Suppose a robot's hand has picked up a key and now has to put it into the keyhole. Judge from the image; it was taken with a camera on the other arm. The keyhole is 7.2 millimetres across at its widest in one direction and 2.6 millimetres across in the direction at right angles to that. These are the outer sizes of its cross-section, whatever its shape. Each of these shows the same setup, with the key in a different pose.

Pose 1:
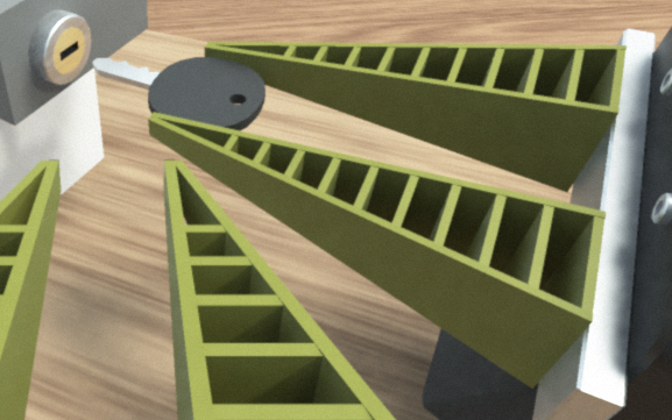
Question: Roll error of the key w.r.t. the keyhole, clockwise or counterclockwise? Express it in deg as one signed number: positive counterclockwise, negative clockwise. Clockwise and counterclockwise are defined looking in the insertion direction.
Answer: +2
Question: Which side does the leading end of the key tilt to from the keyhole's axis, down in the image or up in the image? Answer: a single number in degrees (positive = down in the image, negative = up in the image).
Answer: +4
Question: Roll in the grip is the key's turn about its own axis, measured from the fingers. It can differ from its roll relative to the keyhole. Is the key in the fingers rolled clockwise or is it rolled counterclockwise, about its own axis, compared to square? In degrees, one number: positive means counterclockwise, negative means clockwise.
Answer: -3
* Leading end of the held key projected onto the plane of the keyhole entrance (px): [77, 56]

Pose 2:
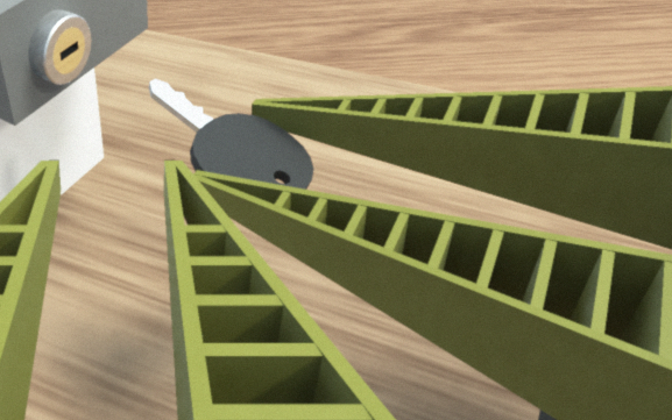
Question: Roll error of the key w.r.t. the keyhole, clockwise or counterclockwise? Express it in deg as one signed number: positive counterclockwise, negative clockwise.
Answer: -5
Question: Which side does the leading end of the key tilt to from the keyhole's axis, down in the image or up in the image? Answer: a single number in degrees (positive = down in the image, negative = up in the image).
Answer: -15
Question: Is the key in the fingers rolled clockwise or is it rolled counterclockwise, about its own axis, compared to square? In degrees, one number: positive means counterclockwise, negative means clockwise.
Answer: -3
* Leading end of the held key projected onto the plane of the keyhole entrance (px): [76, 54]

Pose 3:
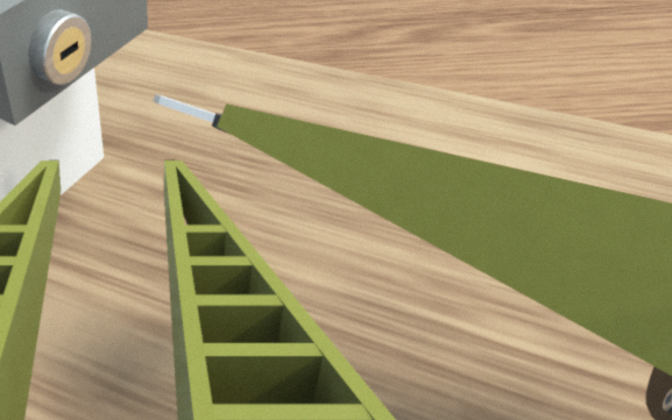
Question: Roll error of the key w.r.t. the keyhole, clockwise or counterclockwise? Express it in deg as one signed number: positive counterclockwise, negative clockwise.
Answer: -37
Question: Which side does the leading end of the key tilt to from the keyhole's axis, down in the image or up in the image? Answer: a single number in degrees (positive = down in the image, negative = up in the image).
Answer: +2
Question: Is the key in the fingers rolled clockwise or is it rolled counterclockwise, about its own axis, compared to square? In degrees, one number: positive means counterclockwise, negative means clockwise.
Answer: +5
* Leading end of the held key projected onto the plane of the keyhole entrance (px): [71, 65]

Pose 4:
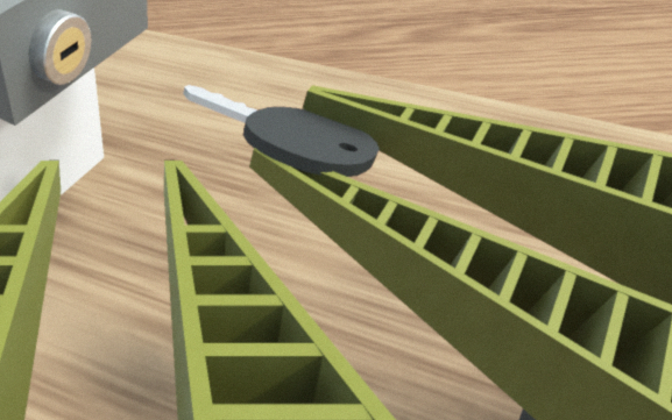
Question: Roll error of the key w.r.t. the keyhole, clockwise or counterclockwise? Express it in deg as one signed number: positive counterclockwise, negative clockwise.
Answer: -18
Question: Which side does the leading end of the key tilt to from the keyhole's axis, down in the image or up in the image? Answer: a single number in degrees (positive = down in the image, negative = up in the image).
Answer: -1
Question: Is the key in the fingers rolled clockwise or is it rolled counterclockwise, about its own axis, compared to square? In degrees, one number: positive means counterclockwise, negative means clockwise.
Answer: -18
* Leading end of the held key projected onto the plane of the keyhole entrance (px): [73, 47]

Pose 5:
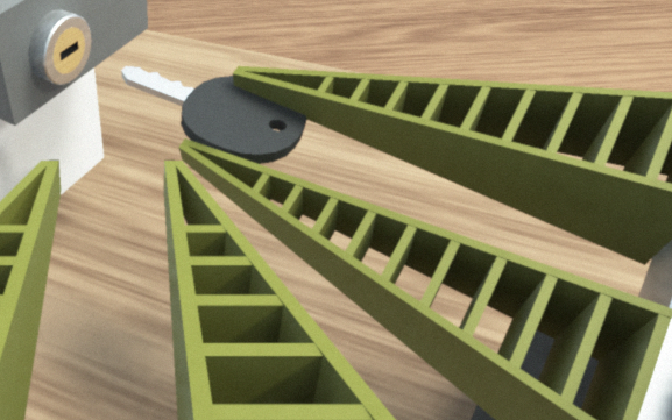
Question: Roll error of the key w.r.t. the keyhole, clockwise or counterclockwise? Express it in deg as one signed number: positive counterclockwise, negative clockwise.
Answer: -1
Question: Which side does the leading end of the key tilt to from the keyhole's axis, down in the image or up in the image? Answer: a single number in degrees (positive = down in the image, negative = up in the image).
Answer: 0
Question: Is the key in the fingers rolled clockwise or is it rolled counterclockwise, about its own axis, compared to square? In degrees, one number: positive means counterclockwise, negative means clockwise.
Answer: -18
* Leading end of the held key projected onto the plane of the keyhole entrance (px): [66, 49]

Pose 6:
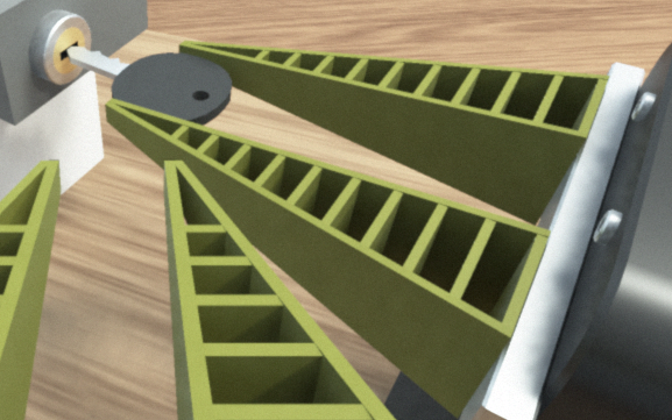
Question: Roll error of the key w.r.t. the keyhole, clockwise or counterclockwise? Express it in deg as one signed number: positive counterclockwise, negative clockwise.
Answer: 0
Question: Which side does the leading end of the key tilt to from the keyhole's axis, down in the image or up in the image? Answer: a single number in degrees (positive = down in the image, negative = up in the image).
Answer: 0
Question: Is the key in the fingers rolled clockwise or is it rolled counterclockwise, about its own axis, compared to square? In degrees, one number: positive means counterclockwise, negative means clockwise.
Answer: 0
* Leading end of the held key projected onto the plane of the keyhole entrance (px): [69, 50]

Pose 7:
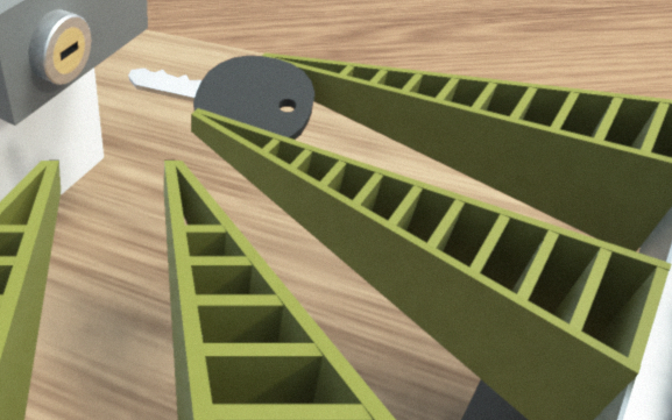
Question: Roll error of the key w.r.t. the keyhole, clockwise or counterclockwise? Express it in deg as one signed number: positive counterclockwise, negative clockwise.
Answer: +14
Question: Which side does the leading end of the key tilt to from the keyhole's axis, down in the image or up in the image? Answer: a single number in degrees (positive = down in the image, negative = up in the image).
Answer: +8
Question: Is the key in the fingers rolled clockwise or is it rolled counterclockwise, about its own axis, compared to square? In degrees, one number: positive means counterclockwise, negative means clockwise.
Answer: +14
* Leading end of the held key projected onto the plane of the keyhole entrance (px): [77, 55]

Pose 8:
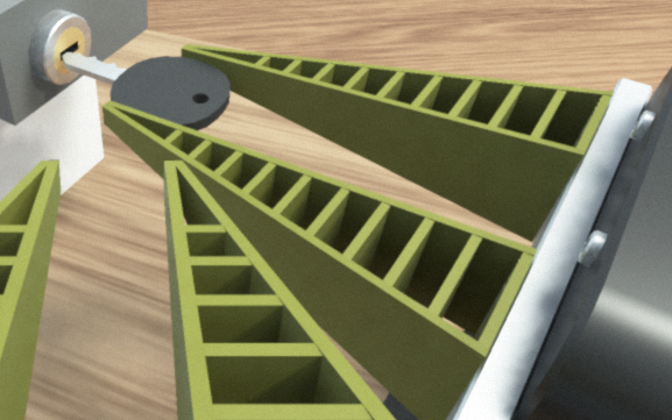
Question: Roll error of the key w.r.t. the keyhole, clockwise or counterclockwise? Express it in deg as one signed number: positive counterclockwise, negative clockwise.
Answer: 0
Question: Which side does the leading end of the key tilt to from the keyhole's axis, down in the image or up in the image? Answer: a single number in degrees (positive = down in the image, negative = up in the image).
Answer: +2
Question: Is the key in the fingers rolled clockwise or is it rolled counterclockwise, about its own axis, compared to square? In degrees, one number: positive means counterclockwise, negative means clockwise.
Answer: 0
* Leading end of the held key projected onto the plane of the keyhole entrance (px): [64, 57]
